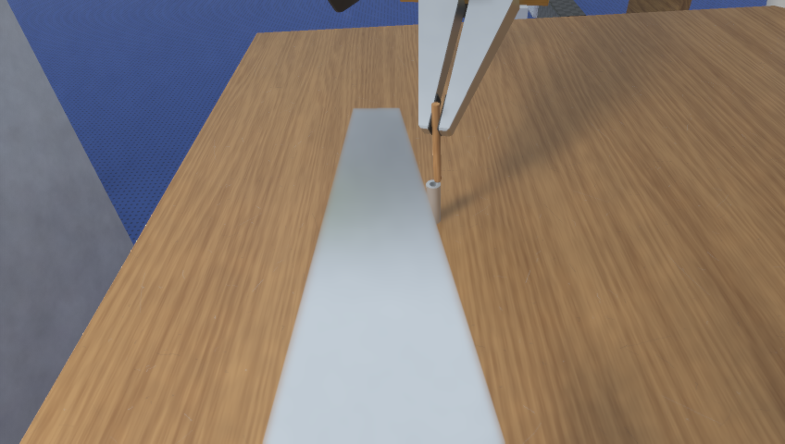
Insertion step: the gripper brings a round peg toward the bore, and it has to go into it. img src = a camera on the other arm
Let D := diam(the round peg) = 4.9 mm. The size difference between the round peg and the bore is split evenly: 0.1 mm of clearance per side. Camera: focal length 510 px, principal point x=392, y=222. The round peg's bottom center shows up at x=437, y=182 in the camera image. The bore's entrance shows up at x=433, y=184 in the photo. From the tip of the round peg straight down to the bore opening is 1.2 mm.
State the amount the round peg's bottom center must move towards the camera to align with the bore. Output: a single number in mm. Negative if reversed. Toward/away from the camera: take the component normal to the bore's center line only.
1
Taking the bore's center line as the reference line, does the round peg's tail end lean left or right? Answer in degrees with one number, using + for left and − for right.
1
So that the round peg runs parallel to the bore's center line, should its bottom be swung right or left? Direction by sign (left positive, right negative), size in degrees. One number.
1
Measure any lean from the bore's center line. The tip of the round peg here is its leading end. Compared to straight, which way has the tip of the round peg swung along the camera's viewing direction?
Toward the camera
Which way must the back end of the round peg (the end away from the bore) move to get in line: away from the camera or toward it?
Toward it
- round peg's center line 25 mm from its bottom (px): x=436, y=147
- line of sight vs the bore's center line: 54 deg
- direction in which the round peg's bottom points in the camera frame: [0.08, 0.79, 0.61]
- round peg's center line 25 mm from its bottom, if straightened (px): x=437, y=148
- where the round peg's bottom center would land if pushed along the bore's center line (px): x=437, y=183
